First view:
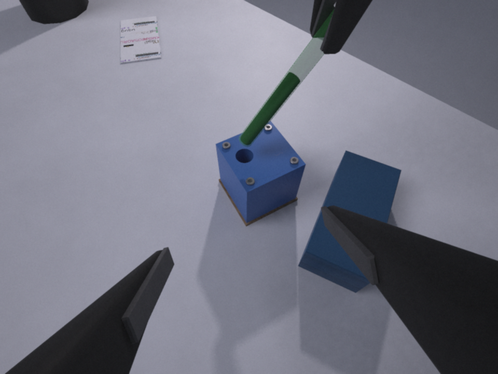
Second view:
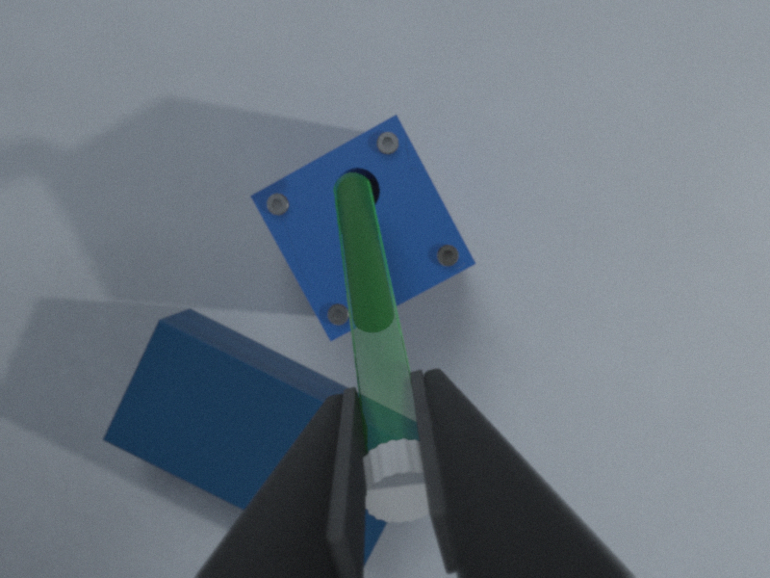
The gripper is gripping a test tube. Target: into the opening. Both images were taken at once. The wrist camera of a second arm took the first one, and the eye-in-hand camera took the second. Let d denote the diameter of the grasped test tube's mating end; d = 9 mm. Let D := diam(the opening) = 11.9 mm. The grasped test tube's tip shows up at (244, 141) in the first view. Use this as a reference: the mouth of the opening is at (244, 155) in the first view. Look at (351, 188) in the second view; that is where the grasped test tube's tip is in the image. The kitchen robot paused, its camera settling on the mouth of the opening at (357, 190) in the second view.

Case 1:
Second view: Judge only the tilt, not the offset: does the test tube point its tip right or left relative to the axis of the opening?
Left

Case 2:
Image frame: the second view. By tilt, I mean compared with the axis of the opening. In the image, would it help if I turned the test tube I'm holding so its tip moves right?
Yes

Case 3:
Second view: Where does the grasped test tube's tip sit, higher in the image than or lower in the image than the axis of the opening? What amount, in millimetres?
0.1 mm lower

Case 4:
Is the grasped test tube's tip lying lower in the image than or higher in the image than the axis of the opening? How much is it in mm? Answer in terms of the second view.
0.1 mm lower

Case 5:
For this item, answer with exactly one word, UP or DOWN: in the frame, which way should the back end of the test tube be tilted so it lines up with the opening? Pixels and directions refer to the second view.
UP

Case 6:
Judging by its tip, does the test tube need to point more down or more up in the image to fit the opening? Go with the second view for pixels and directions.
down
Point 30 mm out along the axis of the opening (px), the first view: (244, 123)
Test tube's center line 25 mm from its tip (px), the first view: (267, 112)
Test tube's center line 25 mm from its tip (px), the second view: (361, 244)
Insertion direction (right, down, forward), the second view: [0.04, -0.09, 1.00]
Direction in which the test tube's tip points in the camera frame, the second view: [-0.12, -0.59, 0.80]
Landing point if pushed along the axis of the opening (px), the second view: (356, 191)
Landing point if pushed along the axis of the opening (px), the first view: (244, 156)
